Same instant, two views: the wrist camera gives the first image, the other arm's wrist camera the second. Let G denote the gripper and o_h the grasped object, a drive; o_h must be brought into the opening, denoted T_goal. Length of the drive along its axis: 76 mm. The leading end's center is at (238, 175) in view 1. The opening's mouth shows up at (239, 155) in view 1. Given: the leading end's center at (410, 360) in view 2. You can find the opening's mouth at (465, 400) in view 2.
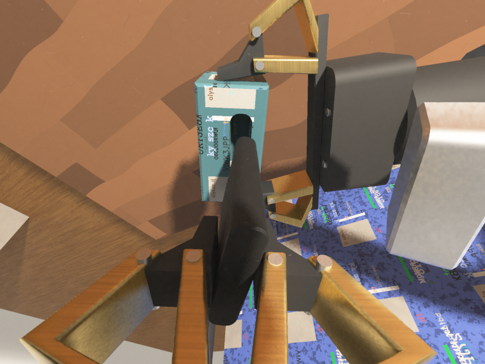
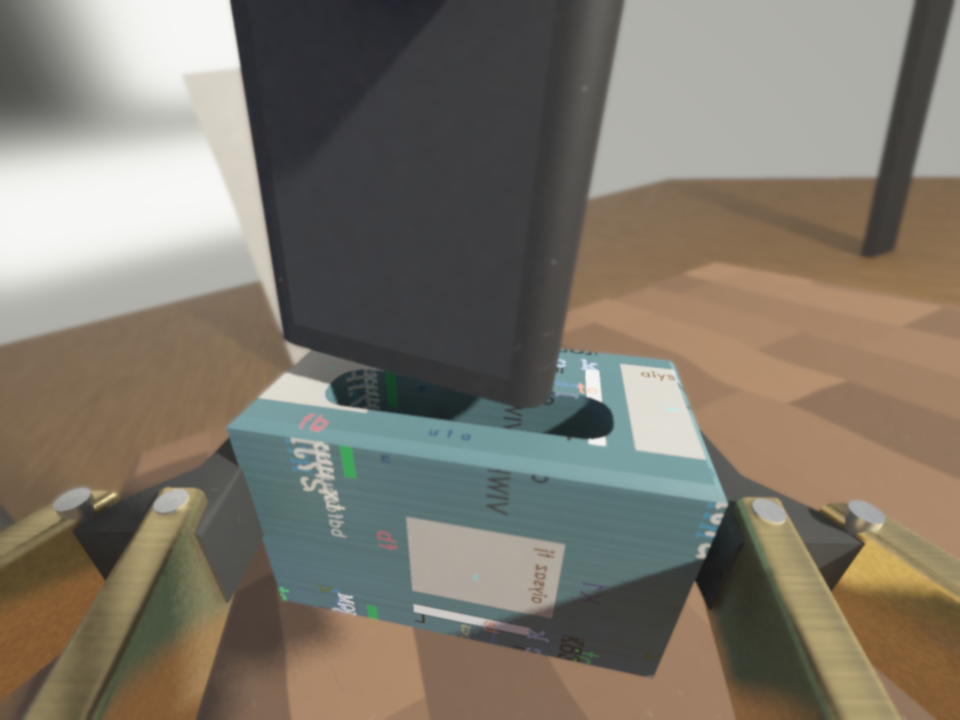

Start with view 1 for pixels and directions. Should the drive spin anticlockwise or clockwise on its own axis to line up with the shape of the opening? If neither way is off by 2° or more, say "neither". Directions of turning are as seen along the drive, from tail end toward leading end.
Anticlockwise

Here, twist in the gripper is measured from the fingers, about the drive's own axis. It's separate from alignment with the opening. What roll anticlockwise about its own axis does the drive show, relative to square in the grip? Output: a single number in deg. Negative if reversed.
-11

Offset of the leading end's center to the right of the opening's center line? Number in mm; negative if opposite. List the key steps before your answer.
Leading end at (238, 175), opening at (239, 155)
Gap along the axis ≈ 6.7 mm
Pushed straight in, it lands at (238, 169)
Its miss has a component of 1.3 px to the left
Scale that way ≈ 1.58 px/mm
Offset = 1.3 / 1.58 = 0.8 mm
So: -0.8

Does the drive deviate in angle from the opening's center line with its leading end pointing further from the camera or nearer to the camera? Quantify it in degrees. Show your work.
If it were straight, the drive would be seen about 31° from end-on
It's seen about 28° from end-on
Its tail end leans 31 - 28 = 3° nearer to the camera, so its leading end points further from the camera
So: Further, 3°

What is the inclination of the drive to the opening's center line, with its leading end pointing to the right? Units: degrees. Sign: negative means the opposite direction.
+1

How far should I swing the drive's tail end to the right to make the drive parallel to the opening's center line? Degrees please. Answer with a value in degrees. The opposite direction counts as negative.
+1

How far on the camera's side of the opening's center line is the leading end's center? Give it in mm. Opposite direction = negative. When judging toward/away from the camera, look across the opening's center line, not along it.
-10.0
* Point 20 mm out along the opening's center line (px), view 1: (239, 172)
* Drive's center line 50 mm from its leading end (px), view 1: (235, 231)
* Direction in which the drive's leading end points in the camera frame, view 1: [0.01, -0.50, 0.87]
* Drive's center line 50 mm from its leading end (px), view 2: (409, 4)
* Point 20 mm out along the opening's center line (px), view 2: (466, 296)
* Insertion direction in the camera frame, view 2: [-0.02, 0.87, 0.49]
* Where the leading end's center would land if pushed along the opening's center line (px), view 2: (412, 392)
